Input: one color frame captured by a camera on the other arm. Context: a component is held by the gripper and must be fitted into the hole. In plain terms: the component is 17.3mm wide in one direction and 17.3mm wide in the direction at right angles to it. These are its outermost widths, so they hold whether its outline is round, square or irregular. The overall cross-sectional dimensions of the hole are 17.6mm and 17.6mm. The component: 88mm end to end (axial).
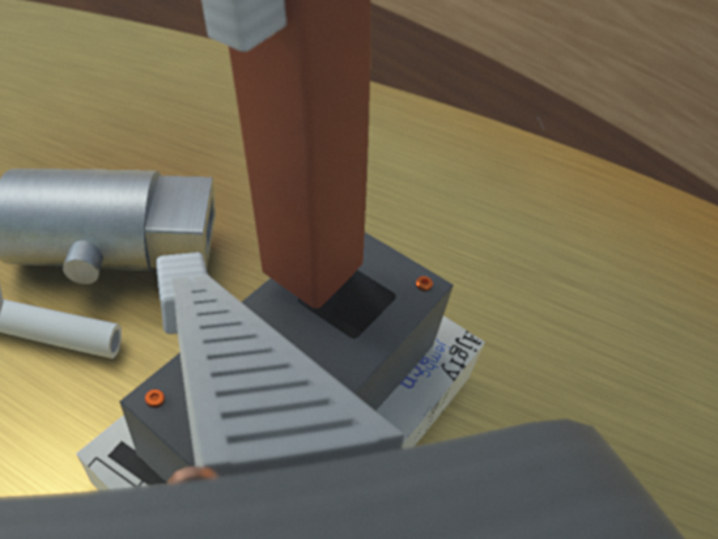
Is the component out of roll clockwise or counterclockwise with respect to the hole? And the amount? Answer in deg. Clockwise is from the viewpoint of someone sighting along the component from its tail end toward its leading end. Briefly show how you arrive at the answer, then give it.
Across its leading end, its midline runs from (284, 247) to (342, 285)
Matched to the hole, that would run from (283, 247) to (342, 284)
So it's rolled about 1° clockwise
Final answer: 1° clockwise
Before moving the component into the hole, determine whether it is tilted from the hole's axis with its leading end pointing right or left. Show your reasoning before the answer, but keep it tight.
Leading end at (312, 265)
50 mm back along its center line: (303, 90)
If it were straight, that would be at (326, 73)
The difference has a component of 20.2 px left
At about 5.71 px/mm, that's 20.2 / 5.71 = 3.5 mm
Its tail end leans asin(3.5 / 50) = 4° that way, so its leading end points right
Final answer: right
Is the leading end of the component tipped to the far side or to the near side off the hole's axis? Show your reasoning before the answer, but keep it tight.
If it were straight, the component would be seen about 43° from end-on
It's seen about 37° from end-on
Its tail end leans 43 - 37 = 6° to the near side, so its leading end points to the far side
Final answer: far side
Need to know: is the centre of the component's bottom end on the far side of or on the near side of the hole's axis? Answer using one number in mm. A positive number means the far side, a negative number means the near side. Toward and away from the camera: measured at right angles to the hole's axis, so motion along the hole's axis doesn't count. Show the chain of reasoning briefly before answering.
Leading end at (312, 265), hole at (347, 298)
Gap along the axis ≈ 7.4 mm
Pushed straight in, it lands at (310, 286)
Its miss has a component of 6.7 px to the far side
Scale that way ≈ 3.22 px/mm
Offset = 6.7 / 3.22 = 2.1 mm
Final answer: +2.1
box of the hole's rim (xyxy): [294, 259, 398, 340]
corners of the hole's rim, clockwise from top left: (294, 300), (340, 259), (398, 295), (354, 340)
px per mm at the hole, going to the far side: 3.3
